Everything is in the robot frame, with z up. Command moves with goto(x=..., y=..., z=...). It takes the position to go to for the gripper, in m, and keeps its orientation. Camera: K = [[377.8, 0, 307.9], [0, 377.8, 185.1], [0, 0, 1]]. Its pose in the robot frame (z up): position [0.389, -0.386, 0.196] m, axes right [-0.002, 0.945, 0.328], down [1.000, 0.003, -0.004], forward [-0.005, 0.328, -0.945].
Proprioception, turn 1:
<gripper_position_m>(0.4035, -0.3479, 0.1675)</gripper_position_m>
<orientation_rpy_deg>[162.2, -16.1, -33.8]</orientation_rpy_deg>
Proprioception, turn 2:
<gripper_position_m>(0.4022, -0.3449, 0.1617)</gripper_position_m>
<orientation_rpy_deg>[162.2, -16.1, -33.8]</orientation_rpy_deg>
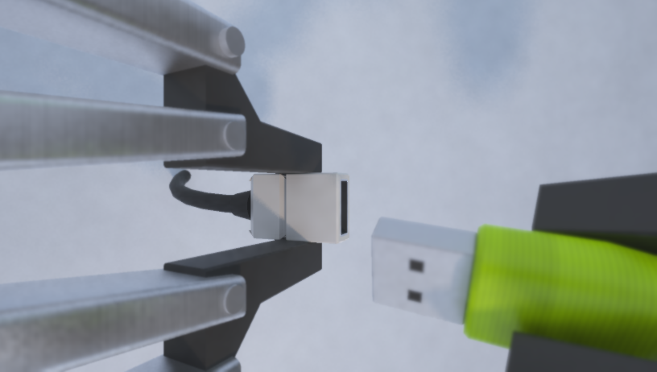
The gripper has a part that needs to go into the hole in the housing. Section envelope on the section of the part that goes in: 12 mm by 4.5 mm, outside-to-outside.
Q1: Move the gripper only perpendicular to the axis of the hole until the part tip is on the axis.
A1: goto(x=0.3969, y=-0.3223, z=0.1375)

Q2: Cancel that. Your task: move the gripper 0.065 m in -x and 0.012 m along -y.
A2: goto(x=0.3372, y=-0.3569, z=0.1617)

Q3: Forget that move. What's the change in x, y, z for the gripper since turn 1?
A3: (-0.0013, 0.0030, -0.0058)
